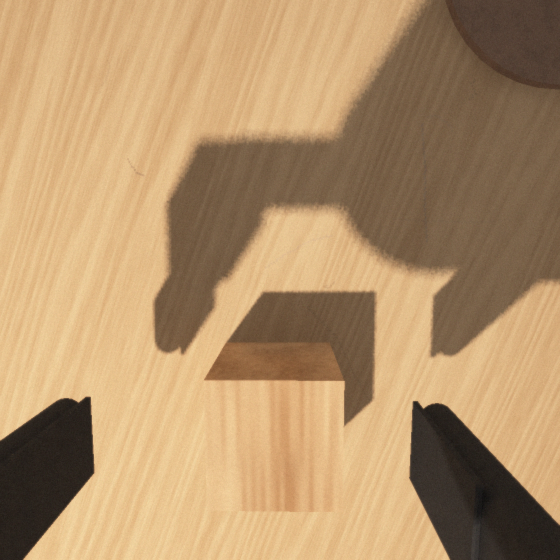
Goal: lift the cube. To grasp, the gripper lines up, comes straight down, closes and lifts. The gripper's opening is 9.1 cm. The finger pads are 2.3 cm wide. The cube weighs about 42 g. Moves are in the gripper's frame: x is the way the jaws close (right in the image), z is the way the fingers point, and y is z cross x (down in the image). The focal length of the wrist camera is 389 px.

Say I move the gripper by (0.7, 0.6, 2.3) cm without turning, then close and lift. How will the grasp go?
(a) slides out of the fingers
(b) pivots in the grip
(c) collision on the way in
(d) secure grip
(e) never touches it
d
